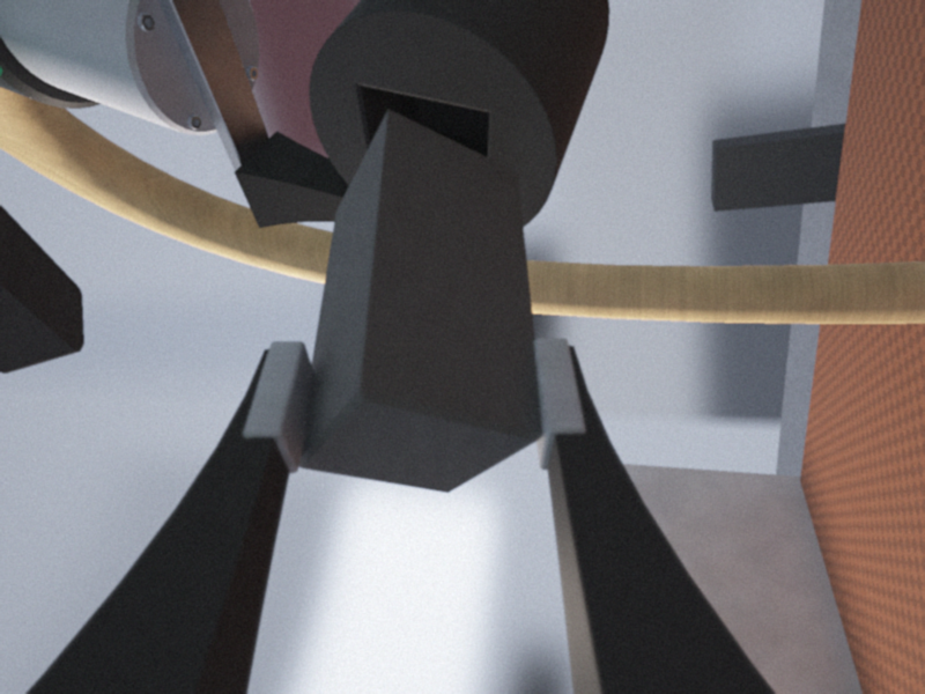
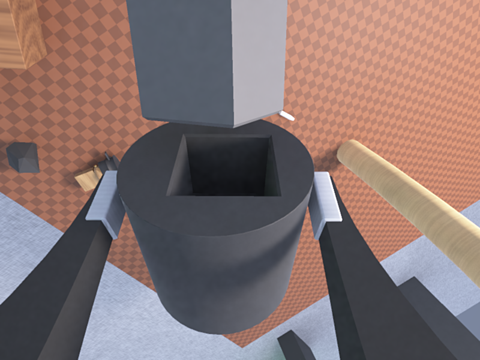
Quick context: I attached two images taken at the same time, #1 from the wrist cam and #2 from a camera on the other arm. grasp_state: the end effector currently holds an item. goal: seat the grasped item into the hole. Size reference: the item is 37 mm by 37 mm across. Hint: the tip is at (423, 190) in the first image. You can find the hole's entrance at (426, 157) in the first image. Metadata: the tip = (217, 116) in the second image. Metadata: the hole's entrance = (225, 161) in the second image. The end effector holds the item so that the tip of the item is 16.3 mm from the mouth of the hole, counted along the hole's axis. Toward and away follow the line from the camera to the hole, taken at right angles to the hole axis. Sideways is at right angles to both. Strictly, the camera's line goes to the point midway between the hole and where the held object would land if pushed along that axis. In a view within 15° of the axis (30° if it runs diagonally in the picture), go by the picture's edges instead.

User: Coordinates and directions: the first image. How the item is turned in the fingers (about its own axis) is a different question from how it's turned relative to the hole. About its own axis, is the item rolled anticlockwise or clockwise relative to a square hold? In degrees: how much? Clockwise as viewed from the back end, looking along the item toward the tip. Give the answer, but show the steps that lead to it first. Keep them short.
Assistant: Across its tip, its midline runs from (364, 164) to (477, 213)
Square in the fingers, that would run from (360, 190) to (486, 189)
So it's rolled about 30° clockwise
Final answer: Clockwise, 30°
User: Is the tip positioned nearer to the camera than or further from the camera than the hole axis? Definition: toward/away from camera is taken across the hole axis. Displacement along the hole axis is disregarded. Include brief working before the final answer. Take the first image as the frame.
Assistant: The first image: tip at (423, 190), hole at (426, 157)
The second image: tip at (217, 116), hole at (225, 161)
Let g be the gap along the axis, d the offset away from the first image's camera, and s the offset to the right in the first image
s ≈ 3.8 mm
In the first image it looks 7.7 mm out along the axis: 0.7 g + 0.71 d - 0.01 s = 7.7
In the second image it looks 16.5 mm out along the axis: 0.8 g - 0.29 d + 0.53 s = 16.5
Solving: g = 16.3 mm, d = -5.1 mm
Final answer: Nearer
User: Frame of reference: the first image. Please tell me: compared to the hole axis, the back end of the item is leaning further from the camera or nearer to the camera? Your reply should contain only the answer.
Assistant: Nearer
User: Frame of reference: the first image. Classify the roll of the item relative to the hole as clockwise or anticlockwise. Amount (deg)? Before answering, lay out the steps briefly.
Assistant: Across its tip, its midline runs from (364, 164) to (477, 213)
Matched to the hole, that would run from (360, 190) to (486, 189)
So it's rolled about 30° clockwise
Final answer: Clockwise, 30°
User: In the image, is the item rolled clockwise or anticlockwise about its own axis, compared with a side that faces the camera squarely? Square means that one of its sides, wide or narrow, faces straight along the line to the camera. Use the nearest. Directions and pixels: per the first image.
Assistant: Clockwise
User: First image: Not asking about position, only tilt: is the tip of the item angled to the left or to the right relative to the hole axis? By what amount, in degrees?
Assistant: Left, 17°
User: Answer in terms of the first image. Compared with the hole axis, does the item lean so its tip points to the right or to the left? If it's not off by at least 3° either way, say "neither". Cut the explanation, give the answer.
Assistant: Left
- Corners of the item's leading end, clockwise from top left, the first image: (391, 112), (511, 170), (448, 249), (341, 208)
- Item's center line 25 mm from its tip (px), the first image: (421, 258)
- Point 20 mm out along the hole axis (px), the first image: (400, 202)
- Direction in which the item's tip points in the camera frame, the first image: [-0.01, -0.84, 0.55]
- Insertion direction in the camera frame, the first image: [0.33, -0.80, 0.50]
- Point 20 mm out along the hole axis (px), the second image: (224, 114)
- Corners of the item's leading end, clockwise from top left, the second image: (147, 120), (206, 108), (279, 112), (232, 128)
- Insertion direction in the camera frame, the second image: [-0.01, 0.75, 0.66]
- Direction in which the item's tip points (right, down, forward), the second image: [0.02, 0.93, 0.36]
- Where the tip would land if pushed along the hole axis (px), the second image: (218, 152)
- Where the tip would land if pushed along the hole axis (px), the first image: (444, 153)
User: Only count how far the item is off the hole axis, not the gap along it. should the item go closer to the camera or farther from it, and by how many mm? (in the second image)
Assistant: closer to the camera, 5.9 mm
